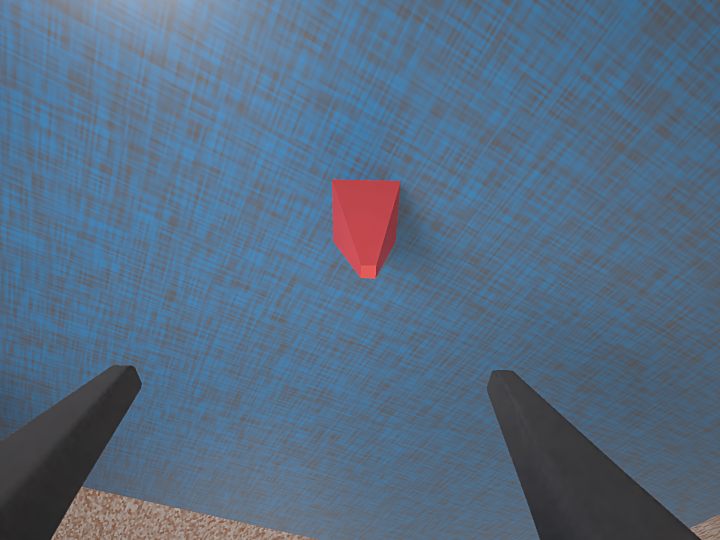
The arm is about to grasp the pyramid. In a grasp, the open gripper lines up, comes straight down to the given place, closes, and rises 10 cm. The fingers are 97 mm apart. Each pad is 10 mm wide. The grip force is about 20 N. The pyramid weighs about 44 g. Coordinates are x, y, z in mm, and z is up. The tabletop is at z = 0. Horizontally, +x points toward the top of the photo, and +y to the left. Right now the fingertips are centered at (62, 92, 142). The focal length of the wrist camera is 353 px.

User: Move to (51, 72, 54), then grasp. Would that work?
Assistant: Yes

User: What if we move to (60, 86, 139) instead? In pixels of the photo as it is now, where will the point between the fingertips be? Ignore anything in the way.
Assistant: (334, 374)

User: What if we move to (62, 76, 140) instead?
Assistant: (371, 374)
